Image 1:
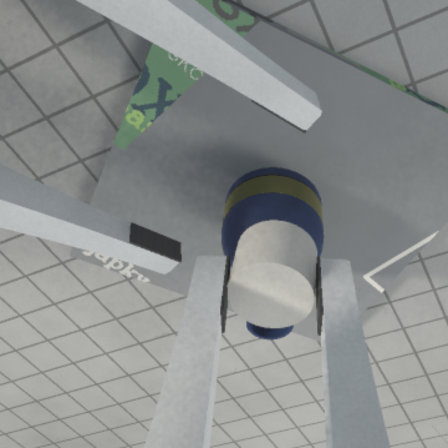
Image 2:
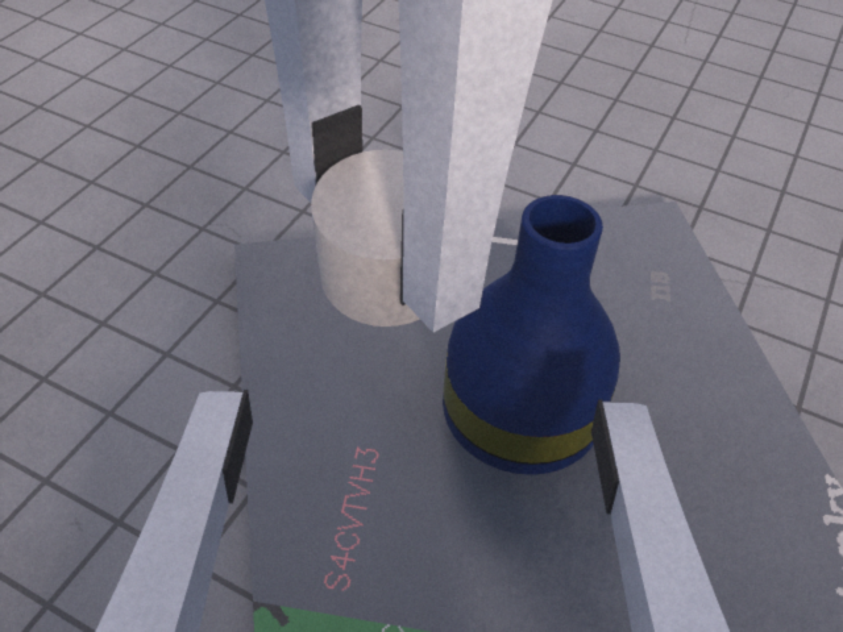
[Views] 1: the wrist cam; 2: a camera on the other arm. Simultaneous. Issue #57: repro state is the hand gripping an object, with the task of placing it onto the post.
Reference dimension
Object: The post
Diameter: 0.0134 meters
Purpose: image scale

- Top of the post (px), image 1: (269, 325)
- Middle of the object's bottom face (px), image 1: (277, 252)
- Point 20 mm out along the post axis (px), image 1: (267, 388)
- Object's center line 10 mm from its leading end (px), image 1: (272, 280)
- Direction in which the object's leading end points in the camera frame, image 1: [0.11, -0.55, 0.83]
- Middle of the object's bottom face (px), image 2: (386, 272)
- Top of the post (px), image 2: (562, 220)
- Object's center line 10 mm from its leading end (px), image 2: (385, 227)
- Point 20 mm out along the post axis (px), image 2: (584, 118)
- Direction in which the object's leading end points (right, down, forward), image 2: [-0.02, 0.56, 0.82]
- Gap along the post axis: 6.1 mm
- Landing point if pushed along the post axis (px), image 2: (386, 301)
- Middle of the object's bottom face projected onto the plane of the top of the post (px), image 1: (277, 234)
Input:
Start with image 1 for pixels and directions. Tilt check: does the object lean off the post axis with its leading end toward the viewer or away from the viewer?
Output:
Away
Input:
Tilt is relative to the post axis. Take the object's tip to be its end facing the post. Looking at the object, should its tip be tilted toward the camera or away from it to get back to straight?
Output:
toward
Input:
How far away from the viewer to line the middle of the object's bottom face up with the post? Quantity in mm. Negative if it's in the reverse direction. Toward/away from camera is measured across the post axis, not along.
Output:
34.2
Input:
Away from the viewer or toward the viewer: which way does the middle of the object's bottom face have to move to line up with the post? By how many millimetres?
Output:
34.2 mm away
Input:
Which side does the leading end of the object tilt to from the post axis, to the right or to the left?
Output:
Right
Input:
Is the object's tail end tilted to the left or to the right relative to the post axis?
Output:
Left
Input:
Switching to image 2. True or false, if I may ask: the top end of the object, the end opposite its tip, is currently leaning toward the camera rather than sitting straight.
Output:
True
